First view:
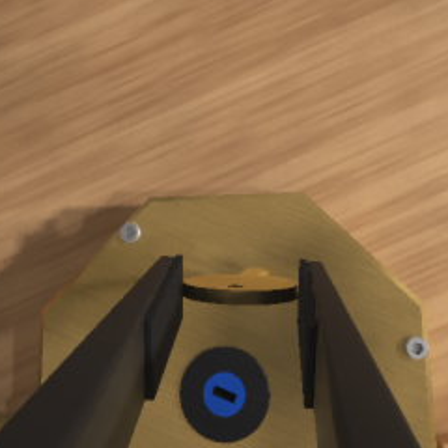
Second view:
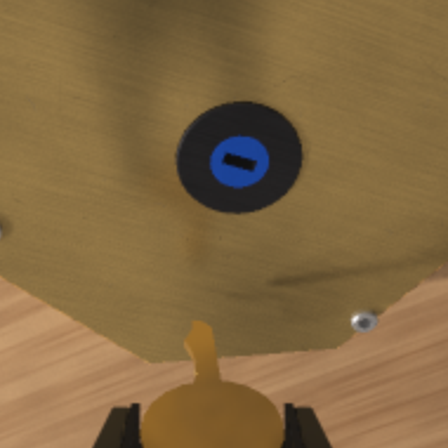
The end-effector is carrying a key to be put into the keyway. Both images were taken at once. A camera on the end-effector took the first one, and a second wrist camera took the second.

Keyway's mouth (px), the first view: [224, 394]
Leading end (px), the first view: [259, 271]
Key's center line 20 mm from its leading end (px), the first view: [249, 280]
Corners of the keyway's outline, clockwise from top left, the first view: [214, 384], [237, 394], [233, 403], [211, 393]
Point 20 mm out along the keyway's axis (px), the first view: [214, 410]
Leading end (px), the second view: [196, 324]
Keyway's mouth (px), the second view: [239, 162]
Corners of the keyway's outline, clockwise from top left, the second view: [225, 152], [257, 161], [253, 171], [221, 163]
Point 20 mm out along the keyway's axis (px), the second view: [248, 213]
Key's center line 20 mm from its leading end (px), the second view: [204, 381]
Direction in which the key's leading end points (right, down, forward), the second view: [-0.11, -0.46, 0.88]
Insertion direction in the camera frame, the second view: [-0.05, -0.55, 0.83]
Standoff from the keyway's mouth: 10.5 mm
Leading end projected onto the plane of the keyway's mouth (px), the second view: [194, 295]
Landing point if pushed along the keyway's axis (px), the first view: [262, 271]
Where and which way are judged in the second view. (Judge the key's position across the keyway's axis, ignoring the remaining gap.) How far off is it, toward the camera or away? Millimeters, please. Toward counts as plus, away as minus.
-35.6 mm
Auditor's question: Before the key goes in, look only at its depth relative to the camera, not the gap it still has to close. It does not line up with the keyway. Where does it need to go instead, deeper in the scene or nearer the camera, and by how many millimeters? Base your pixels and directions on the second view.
Nearer the camera, 35.6 mm
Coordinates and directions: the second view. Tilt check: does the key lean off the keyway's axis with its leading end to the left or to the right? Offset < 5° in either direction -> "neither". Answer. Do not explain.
neither
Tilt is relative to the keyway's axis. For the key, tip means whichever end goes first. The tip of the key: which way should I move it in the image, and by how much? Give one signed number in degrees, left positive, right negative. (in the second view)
-3.5°
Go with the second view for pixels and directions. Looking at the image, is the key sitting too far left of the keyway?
Yes
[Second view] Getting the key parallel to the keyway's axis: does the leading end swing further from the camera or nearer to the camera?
Nearer
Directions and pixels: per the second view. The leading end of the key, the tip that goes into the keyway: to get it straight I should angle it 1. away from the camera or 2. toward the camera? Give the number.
2
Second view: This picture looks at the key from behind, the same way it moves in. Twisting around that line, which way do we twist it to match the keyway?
Clockwise.
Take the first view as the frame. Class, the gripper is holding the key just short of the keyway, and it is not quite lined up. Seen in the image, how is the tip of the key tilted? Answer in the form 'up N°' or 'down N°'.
up 5.8°
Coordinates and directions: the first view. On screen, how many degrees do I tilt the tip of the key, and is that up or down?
5.8°, down
